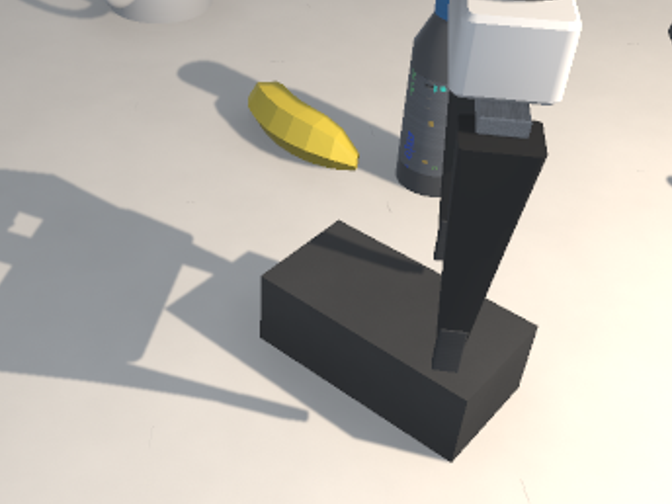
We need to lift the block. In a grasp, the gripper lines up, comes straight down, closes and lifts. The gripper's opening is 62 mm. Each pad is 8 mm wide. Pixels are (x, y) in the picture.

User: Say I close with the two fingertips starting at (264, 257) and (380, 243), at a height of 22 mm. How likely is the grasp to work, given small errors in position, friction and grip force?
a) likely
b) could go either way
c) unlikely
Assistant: c
